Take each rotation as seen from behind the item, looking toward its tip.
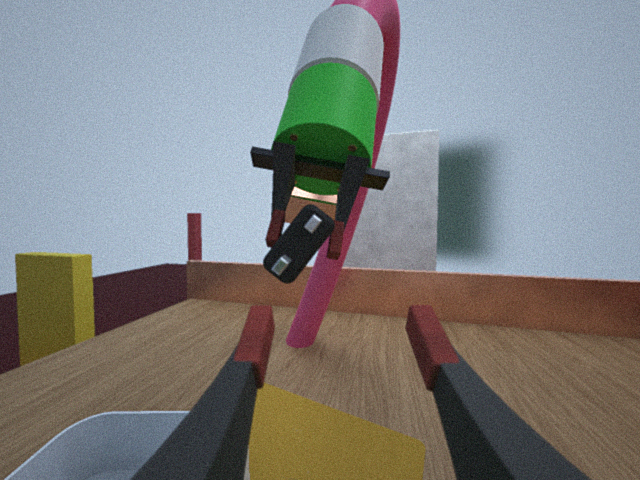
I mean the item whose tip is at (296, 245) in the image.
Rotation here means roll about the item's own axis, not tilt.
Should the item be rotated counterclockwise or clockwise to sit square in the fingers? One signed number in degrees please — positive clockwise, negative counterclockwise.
+27
